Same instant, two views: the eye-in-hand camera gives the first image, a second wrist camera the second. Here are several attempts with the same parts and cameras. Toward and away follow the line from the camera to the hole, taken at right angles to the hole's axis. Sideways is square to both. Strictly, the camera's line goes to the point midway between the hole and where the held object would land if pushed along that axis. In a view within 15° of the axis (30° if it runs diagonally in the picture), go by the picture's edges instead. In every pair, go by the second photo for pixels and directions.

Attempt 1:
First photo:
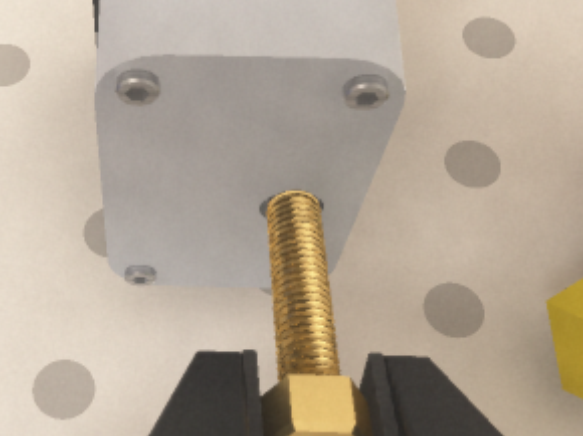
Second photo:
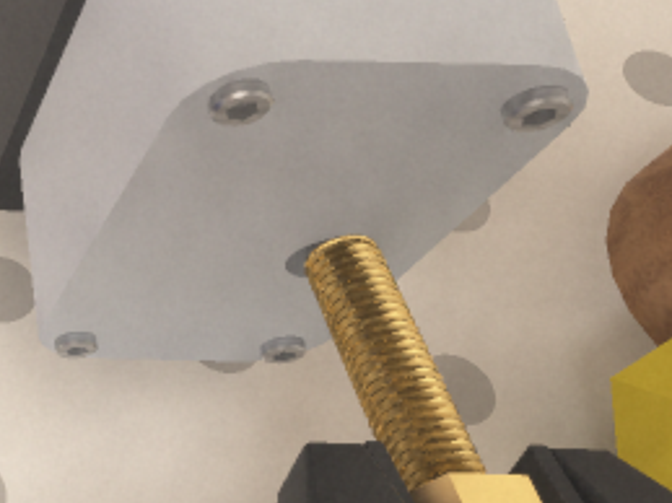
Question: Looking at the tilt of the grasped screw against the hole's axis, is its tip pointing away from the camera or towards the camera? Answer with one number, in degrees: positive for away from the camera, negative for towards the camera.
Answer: +14
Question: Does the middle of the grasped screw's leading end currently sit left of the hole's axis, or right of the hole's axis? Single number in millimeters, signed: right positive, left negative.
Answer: +1.0
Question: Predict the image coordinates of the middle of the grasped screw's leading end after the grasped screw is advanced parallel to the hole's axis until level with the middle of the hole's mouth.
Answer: [338, 249]

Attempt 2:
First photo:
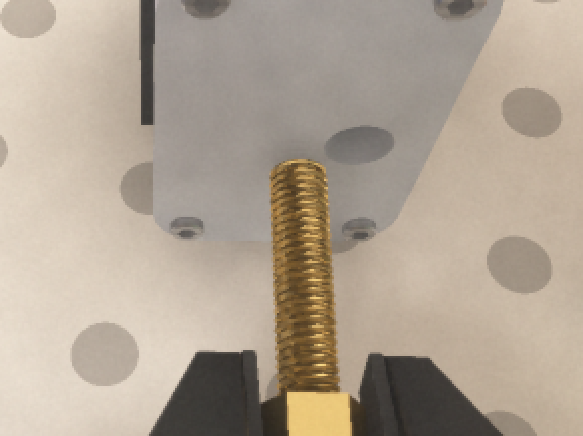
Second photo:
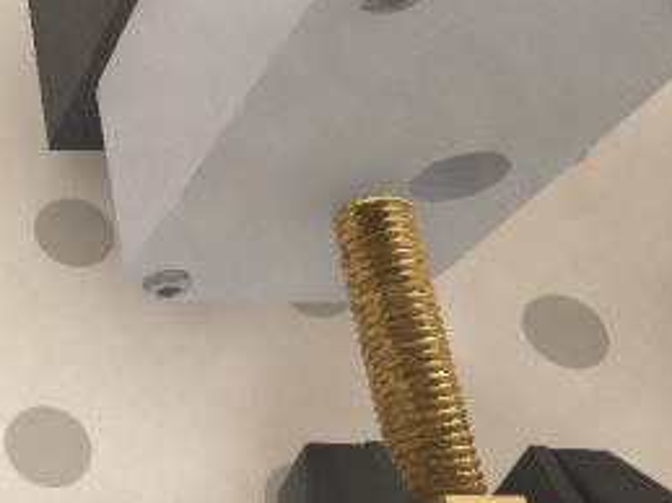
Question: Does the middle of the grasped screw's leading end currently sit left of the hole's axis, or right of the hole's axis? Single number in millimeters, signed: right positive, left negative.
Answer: -8.6
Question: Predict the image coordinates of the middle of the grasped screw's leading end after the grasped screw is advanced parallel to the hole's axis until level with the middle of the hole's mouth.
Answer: [365, 195]

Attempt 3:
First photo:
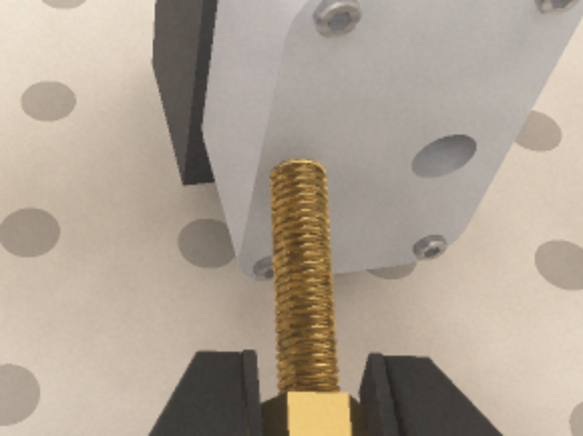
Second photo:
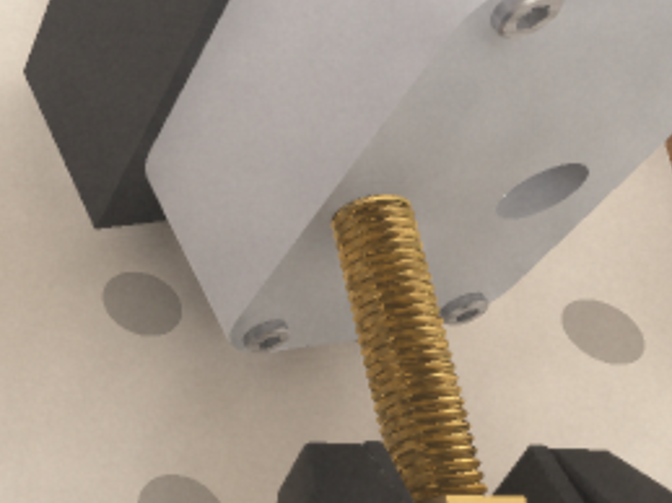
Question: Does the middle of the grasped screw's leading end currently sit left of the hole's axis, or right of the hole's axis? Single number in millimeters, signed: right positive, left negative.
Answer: -14.5
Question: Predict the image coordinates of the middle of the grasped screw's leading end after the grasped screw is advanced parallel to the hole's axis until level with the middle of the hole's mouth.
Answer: [365, 204]
